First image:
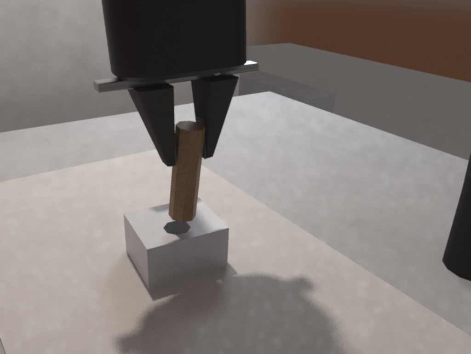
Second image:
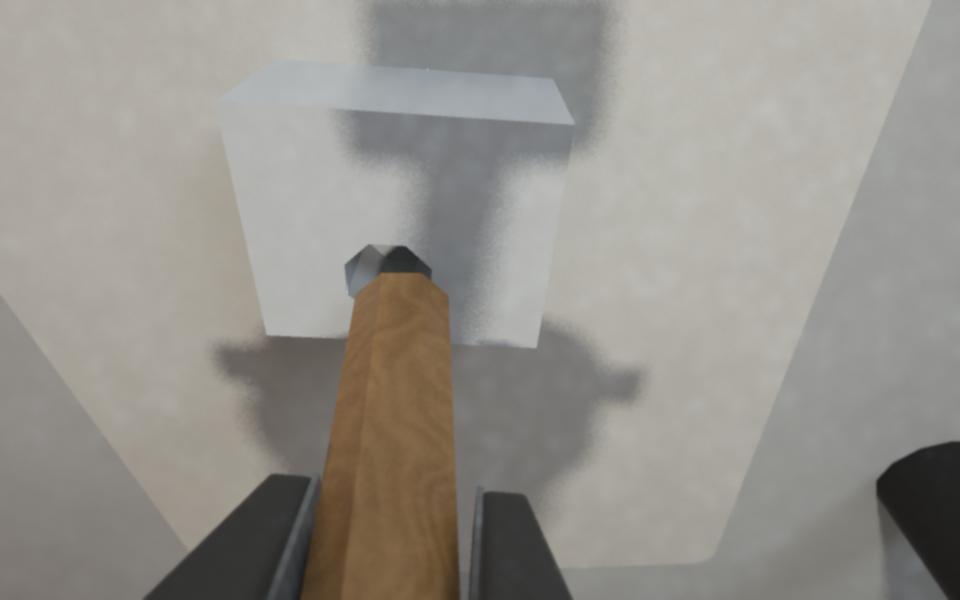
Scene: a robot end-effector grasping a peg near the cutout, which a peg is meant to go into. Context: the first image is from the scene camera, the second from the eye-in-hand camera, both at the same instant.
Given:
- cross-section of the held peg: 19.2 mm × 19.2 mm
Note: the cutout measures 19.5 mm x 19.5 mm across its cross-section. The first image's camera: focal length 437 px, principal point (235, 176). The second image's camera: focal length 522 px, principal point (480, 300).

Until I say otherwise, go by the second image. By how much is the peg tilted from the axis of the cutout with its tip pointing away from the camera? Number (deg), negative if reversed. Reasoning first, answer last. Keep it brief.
If it were straight, the peg would be seen about 38° from end-on
It's seen about 40° from end-on
Its rear end leans 40 - 38 = 2° further from the camera, so its tip points nearer to the camera
So: -2
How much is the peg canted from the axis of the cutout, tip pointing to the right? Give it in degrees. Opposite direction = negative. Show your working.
Tip at (402, 309)
50 mm back along its center line: (387, 541)
If it were straight, that would be at (360, 531)
The difference has a component of 28.9 px to the right
At about 7.32 px/mm, that's 28.9 / 7.32 = 3.9 mm
Its rear end leans asin(3.9 / 50) = 4° that way, so its tip points to the left
So: -4
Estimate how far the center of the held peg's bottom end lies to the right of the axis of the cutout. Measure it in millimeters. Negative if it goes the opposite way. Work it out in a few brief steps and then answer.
Tip at (402, 309), cutout at (388, 281)
Gap along the axis ≈ 10.0 mm
Pushed straight in, it lands at (407, 283)
Its miss has a component of 18.9 px to the right
Scale that way ≈ 4.44 px/mm
Offset = 18.9 / 4.44 = 4.3 mm
So: +4.3
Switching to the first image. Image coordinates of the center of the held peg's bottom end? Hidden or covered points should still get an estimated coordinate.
(182, 215)
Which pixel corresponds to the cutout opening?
(177, 227)
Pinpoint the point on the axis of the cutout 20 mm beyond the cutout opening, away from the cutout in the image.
(176, 204)
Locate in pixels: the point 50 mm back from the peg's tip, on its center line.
(187, 155)
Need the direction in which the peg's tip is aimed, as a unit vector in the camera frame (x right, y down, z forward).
[-0.13, 0.89, 0.44]
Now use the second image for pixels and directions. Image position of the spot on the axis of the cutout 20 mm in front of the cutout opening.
(375, 338)
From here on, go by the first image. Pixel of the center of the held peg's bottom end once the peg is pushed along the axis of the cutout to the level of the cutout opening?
(182, 226)
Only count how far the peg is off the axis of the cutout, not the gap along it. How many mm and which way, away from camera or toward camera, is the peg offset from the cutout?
1.6 mm away from the camera.
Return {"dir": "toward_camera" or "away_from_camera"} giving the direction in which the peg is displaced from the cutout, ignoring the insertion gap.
{"dir": "away_from_camera"}
